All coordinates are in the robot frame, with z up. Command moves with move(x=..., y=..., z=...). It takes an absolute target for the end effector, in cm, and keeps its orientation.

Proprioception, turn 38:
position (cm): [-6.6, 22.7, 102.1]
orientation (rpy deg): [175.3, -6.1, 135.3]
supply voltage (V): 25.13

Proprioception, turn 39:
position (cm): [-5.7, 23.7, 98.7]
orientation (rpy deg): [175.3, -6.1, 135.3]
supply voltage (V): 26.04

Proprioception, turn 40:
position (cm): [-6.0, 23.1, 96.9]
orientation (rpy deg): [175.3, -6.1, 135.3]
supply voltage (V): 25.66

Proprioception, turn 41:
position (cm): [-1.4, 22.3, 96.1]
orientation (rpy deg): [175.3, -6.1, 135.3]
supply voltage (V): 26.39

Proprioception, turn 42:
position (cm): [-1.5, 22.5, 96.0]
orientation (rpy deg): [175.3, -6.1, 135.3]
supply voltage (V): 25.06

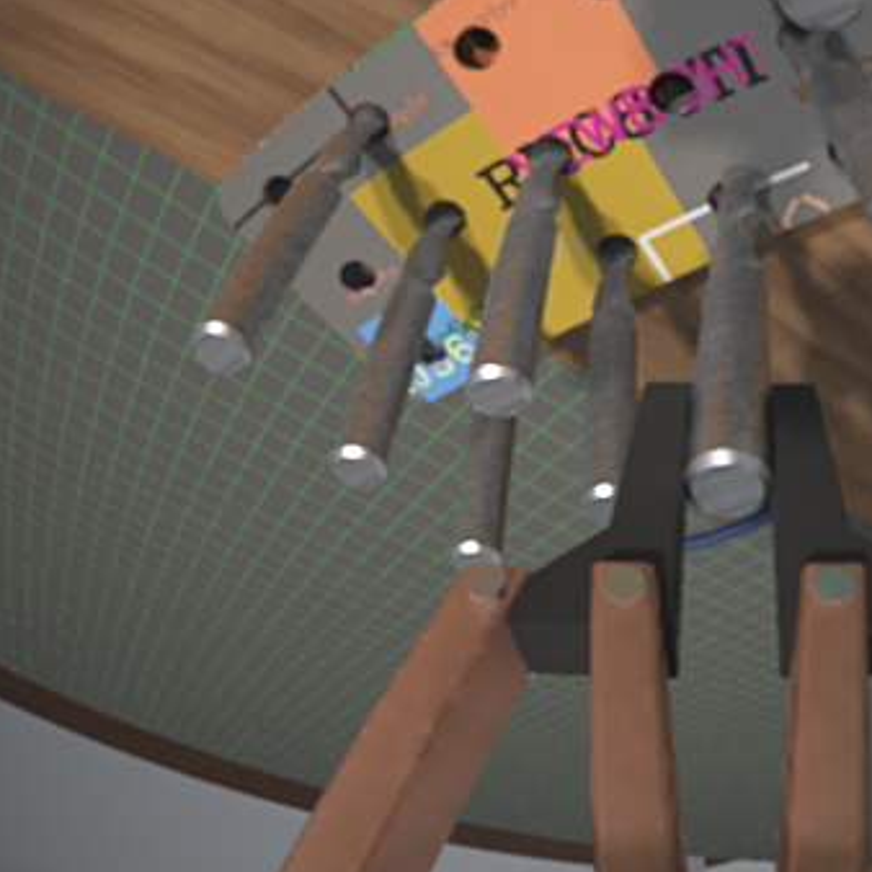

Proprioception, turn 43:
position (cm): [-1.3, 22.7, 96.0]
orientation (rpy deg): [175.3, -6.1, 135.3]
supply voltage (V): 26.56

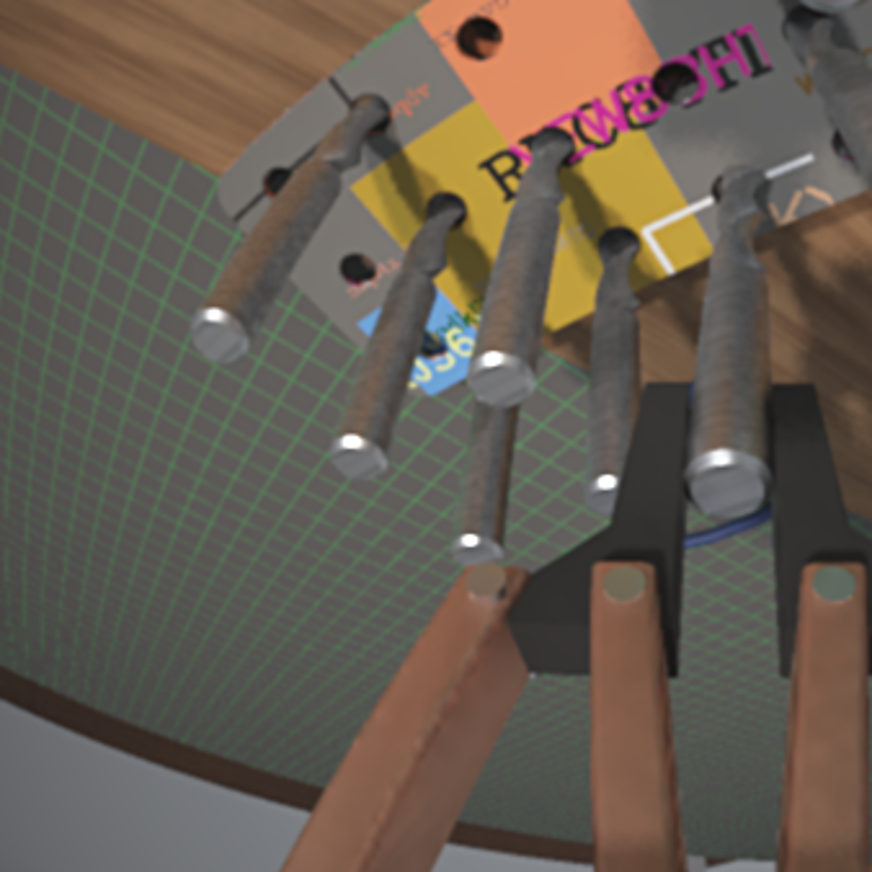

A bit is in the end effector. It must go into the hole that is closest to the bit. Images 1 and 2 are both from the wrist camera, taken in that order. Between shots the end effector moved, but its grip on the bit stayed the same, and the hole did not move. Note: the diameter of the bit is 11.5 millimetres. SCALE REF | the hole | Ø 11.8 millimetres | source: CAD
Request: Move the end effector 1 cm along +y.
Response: move(x=-1.3, y=23.7, z=96.0)

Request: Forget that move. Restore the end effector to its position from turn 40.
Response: move(x=-6.0, y=23.1, z=96.9)
